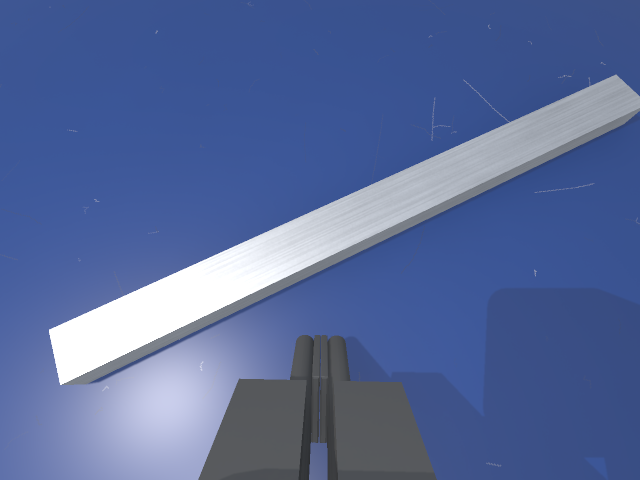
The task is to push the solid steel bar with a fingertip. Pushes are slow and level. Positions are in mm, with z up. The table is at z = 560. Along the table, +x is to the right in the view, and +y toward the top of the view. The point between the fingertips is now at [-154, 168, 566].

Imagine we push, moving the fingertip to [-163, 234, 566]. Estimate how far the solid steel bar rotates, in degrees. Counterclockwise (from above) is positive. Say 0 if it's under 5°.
-18
